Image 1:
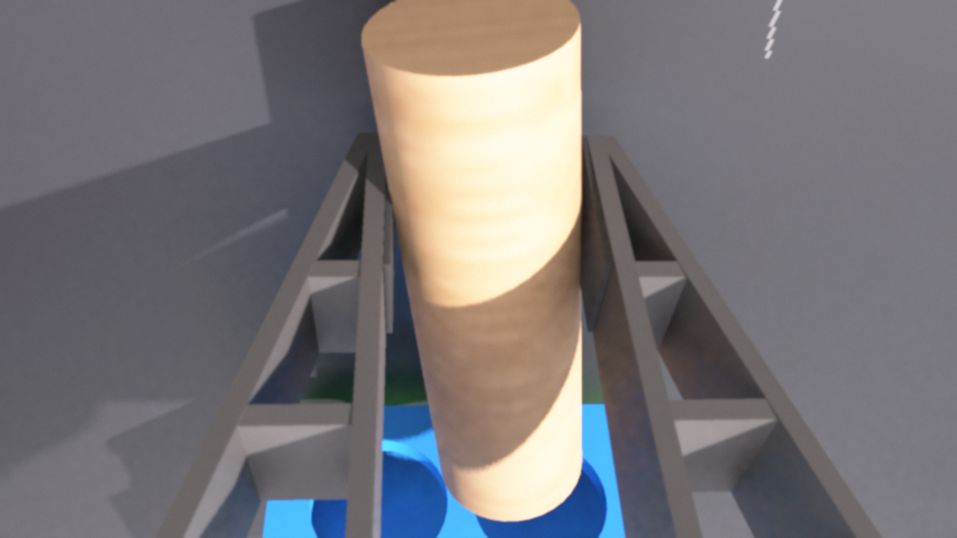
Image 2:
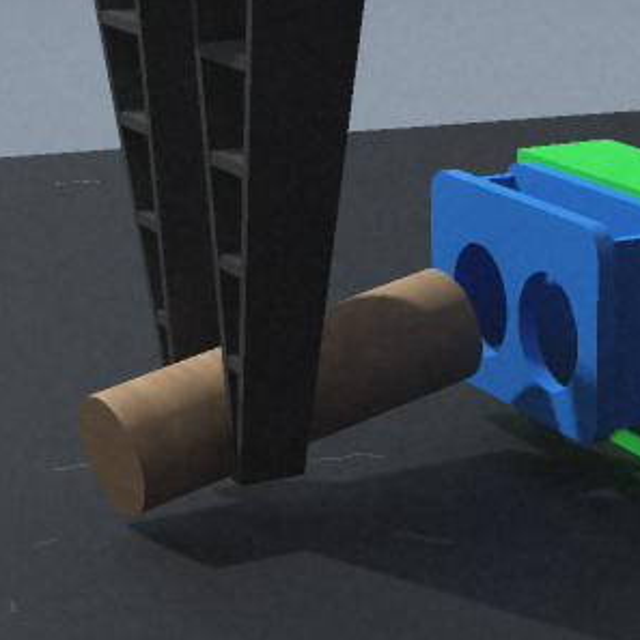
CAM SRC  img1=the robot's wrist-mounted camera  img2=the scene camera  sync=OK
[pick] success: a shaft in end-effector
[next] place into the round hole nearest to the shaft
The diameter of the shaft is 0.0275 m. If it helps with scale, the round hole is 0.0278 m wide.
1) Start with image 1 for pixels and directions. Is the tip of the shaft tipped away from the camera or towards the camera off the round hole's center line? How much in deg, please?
6.3° towards
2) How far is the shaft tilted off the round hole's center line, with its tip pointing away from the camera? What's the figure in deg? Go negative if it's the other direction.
-6.3
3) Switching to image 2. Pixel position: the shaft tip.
[447, 324]
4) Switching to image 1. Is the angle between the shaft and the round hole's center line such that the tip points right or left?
right
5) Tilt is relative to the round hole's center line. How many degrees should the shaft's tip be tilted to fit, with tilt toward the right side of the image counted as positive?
-10.7°
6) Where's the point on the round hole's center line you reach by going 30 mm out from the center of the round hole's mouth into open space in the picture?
[561, 424]
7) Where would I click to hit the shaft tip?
[510, 459]
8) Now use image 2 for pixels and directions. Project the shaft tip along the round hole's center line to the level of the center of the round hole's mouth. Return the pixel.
[493, 317]
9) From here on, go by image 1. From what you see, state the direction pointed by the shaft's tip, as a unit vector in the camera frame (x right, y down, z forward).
[0.08, 0.76, 0.65]
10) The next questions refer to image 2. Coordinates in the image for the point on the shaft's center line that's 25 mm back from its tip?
[359, 358]
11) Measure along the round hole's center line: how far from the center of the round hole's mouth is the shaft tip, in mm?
12.5 mm
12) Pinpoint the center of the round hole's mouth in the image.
[479, 300]
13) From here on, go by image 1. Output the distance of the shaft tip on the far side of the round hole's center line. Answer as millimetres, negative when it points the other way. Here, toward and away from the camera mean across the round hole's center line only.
0.2
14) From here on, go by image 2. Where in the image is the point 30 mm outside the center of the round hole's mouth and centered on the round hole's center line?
[366, 316]
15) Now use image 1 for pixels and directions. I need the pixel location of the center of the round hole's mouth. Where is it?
[540, 499]
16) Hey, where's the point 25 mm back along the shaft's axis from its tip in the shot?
[502, 372]
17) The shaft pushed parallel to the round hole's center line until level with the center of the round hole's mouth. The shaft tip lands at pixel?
[504, 488]
